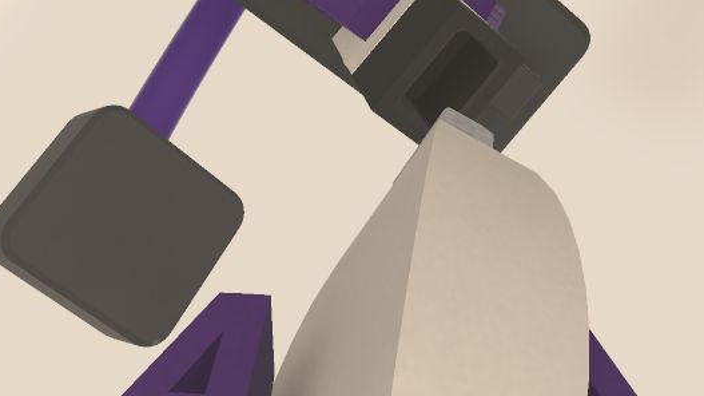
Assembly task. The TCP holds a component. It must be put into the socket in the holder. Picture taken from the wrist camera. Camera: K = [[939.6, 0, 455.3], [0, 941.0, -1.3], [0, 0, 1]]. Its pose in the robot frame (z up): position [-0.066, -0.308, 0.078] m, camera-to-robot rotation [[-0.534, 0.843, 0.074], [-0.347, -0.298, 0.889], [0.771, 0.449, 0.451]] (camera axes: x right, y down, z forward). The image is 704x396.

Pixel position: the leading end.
(444, 147)

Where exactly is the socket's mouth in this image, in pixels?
(450, 83)

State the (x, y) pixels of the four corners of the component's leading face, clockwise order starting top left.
(447, 106), (485, 127), (441, 186), (404, 166)

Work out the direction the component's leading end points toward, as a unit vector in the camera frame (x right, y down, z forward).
[0.07, -0.41, 0.91]

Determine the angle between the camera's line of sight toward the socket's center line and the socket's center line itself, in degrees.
26

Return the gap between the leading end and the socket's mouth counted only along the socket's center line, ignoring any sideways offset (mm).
24

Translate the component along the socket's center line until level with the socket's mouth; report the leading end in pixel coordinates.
(400, 82)

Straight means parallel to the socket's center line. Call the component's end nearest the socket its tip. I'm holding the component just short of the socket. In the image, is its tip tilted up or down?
Up

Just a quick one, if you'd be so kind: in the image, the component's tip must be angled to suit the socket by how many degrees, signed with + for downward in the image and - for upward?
+8°

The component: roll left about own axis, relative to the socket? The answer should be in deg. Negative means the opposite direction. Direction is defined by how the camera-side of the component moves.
12

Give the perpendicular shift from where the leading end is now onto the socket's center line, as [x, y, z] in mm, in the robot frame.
[-3.5, -0.5, 7.1]

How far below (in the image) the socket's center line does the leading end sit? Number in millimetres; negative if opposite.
-1

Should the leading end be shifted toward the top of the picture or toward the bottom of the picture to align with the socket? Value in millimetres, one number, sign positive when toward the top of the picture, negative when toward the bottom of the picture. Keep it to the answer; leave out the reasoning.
-1

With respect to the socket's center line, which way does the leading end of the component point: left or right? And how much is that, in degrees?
21° right

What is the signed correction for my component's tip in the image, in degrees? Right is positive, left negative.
-21°

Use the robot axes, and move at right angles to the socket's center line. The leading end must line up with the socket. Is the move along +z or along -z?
+z

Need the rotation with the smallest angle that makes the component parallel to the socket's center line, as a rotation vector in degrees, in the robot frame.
[-12, 1, -19]

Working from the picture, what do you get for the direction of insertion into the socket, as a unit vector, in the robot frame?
[0.00, 1.00, 0.07]
